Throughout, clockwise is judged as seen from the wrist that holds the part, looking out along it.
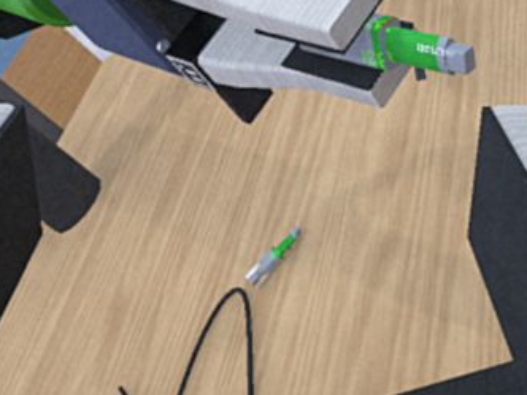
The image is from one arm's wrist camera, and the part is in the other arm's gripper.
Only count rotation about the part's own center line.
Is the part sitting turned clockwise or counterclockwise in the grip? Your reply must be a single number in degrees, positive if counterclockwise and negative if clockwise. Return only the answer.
23
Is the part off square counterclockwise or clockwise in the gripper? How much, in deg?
23° counterclockwise
